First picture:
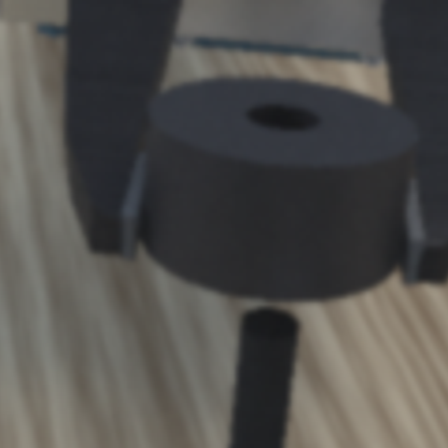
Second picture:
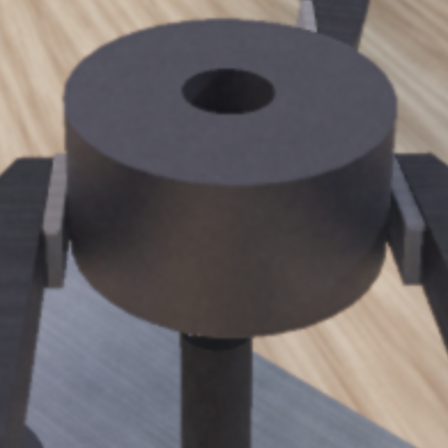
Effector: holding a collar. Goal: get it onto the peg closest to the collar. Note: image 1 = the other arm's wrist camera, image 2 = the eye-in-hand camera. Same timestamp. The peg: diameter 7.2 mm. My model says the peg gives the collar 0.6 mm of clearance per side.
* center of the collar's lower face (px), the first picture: (270, 245)
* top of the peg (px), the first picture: (270, 322)
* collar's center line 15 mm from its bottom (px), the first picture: (282, 122)
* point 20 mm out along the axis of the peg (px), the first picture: (286, 174)
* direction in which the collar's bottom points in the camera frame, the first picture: [-0.10, 0.90, 0.41]
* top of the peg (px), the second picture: (216, 328)
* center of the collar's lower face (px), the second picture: (226, 232)
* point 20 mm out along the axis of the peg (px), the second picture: (216, 144)
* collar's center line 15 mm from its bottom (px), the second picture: (228, 96)
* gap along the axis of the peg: 10.7 mm
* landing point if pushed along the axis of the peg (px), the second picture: (226, 328)
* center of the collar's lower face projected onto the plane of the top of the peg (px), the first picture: (262, 321)
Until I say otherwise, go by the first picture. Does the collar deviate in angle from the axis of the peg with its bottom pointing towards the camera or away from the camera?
towards
